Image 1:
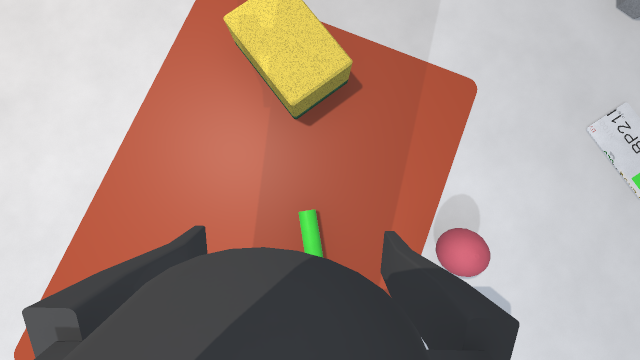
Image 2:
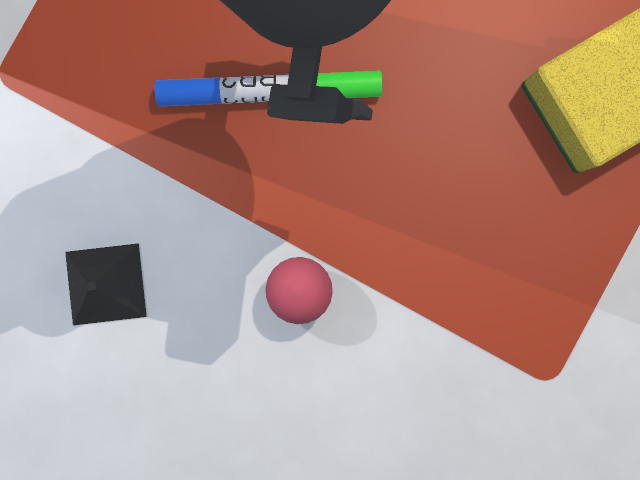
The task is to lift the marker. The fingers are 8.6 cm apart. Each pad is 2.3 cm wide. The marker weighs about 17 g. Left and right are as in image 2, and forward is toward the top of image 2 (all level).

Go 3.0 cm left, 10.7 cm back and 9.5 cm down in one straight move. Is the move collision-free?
No.
